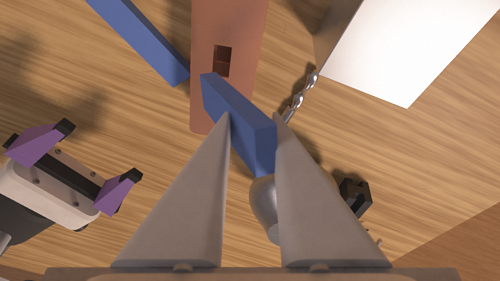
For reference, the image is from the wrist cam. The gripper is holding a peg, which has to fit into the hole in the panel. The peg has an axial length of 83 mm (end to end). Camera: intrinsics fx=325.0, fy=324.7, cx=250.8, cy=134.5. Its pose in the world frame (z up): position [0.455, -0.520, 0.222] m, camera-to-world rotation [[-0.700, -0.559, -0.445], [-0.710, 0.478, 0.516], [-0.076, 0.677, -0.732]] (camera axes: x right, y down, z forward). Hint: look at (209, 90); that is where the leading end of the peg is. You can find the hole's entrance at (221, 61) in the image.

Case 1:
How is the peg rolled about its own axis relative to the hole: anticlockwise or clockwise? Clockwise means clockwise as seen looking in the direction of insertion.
anticlockwise
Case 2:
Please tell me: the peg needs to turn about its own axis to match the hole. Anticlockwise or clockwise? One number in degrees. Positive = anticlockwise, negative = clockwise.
-9
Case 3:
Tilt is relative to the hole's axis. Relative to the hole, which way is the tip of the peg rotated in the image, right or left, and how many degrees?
Left, 19 degrees
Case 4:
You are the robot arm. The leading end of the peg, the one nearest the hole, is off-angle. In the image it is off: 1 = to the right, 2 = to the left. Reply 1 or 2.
2
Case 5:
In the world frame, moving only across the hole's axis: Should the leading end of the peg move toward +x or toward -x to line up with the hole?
-x
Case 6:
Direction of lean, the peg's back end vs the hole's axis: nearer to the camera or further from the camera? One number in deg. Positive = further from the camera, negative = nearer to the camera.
-25
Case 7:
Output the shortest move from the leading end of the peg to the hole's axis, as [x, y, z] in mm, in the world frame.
[-1.2, -2.9, 0.0]
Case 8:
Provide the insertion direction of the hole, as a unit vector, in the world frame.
[0.00, 0.00, -1.00]
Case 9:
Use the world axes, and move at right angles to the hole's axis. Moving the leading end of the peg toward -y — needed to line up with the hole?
yes
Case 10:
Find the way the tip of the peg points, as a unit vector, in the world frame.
[0.10, 0.51, -0.86]
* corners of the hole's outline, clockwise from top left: (213, 44), (232, 47), (228, 78), (211, 75)
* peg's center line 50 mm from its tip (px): (237, 120)
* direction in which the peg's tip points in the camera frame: [-0.37, -0.39, 0.84]
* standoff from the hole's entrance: 30.9 mm
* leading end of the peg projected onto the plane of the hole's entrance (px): (217, 63)
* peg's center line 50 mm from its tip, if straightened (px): (191, 150)
